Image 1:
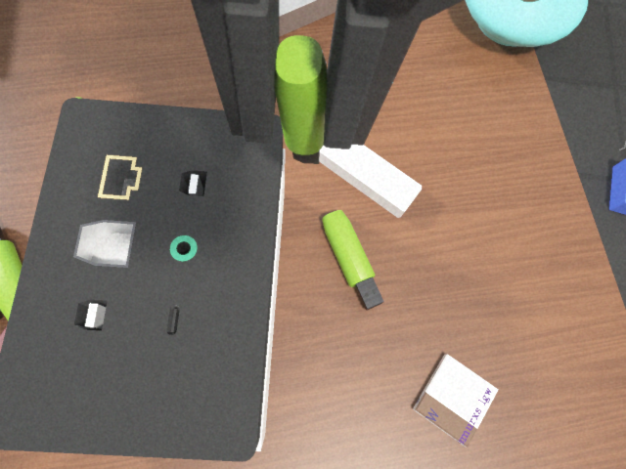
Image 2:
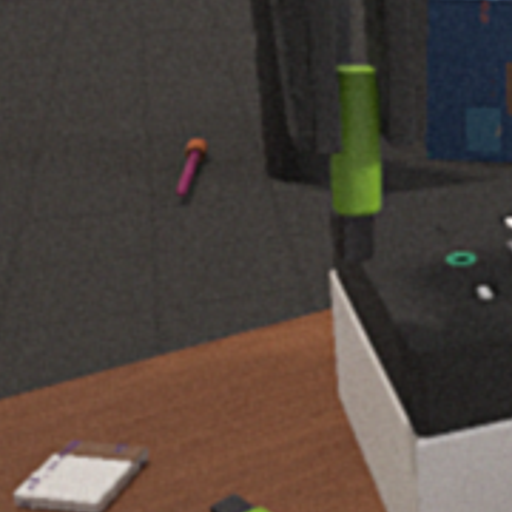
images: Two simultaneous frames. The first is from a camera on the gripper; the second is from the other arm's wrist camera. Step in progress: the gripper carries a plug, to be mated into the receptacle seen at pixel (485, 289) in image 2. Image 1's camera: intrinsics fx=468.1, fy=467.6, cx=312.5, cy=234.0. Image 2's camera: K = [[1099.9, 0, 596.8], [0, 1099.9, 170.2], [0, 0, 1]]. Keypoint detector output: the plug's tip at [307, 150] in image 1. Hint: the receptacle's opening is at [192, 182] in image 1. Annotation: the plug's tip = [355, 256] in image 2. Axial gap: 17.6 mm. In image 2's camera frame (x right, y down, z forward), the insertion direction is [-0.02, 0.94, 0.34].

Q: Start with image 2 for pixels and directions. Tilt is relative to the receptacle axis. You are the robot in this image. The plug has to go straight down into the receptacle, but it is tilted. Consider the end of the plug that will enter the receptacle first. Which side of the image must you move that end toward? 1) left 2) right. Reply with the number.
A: 2
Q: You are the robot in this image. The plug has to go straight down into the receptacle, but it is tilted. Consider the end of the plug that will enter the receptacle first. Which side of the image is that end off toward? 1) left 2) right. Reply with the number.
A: 1
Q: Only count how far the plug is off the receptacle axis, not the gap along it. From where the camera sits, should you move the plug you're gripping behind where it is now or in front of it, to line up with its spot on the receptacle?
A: Behind
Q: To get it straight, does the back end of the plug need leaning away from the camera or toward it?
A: Toward the camera
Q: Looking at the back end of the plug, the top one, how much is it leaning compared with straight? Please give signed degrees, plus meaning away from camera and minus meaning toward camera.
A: +7°
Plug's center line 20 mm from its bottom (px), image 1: [304, 119]
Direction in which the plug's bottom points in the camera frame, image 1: [0.02, 0.19, 0.98]
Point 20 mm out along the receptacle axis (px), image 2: [483, 219]
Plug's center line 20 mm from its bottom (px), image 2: [355, 176]
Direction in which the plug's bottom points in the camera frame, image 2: [-0.04, 0.98, 0.21]
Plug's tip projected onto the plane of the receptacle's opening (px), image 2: [360, 321]
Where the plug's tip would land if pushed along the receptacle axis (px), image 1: [304, 176]
